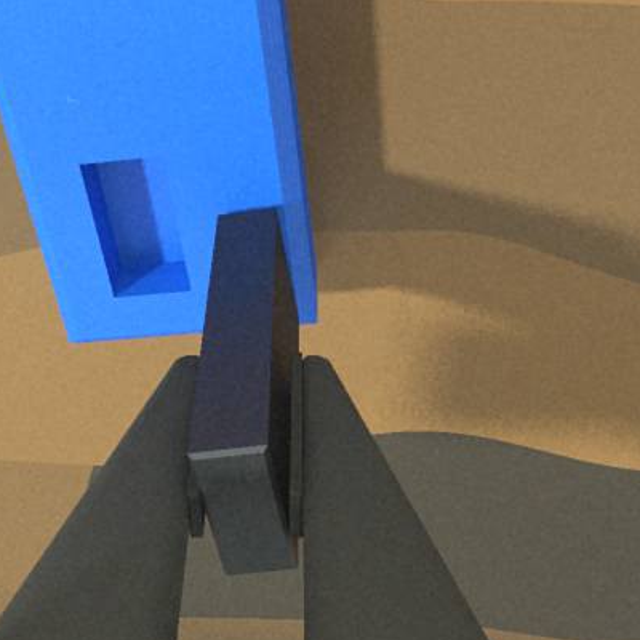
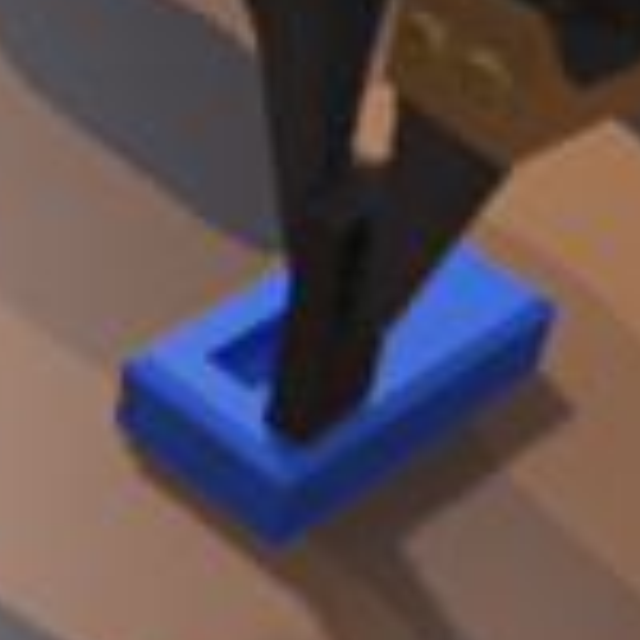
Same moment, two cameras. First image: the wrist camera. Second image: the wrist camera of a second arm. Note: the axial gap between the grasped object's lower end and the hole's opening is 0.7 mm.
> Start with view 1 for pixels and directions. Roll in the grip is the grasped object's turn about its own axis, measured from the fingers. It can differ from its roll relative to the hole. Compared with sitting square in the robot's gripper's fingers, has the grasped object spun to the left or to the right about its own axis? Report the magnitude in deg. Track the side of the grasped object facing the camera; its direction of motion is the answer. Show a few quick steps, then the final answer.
Across its tip, its midline runs from [231, 269] to [288, 261]
Square in the fingers, that would run from [231, 265] to [288, 265]
So it's rolled about 9° to the left
Answer: left, 9°

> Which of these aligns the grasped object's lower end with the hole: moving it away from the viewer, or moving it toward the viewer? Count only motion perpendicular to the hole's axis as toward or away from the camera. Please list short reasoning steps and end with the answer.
View 1: tip at [259, 265], hole at [137, 230]
View 2: tip at [316, 411], hole at [272, 346]
Let g be the gap along the axis, d the offset away from view 1's camera, and s the offset to the right in view 1
s ≈ 13.3 mm
In view 1 it looks 0.5 mm out along the axis: 0.56 g + 0.83 d - 0.09 s = 0.5
In view 2 it looks -7.0 mm out along the axis: 0.75 g - 0.4 d - 0.52 s = -7.0
Solving: g = 0.7 mm, d = 1.6 mm
Answer: toward

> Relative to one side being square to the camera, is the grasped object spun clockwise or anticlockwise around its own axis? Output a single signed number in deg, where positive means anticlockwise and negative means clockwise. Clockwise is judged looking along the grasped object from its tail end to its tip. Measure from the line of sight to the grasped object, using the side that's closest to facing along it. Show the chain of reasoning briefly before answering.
Across its tip, its midline runs from [231, 269] to [288, 261]
Square to the camera, that would run from [231, 263] to [288, 267]
So it's rolled about 13° anticlockwise
Answer: 13

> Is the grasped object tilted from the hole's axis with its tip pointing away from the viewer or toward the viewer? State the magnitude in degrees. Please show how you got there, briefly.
Tip at [259, 265]
30 mm back along its center line: [247, 474]
If it were straight, that would be at [247, 474]
The difference has a component of 0.0 px away from the viewer
At about 8.63 px/mm, that's 0.0 / 8.63 = 0.0 mm
Its tail end leans asin(0.0 / 30) = 0° that way
Answer: 0°

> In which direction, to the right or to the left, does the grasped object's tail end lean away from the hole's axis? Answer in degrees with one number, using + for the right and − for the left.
0

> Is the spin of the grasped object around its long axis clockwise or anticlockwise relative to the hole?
anticlockwise
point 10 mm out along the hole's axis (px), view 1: [123, 286]
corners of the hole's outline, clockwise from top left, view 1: [78, 164], [163, 156], [191, 291], [113, 297]
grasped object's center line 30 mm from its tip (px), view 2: [356, 223]
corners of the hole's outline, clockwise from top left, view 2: [202, 356], [291, 302], [340, 336], [252, 392]
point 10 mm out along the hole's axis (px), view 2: [283, 287]
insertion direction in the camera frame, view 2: [-0.04, 0.73, 0.69]
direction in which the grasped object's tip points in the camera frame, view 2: [-0.04, 0.73, 0.69]
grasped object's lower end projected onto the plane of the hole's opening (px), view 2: [315, 415]
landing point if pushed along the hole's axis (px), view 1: [260, 261]

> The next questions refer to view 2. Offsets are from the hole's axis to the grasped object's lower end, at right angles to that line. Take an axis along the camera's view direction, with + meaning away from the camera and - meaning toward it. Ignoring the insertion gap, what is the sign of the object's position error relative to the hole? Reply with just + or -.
-
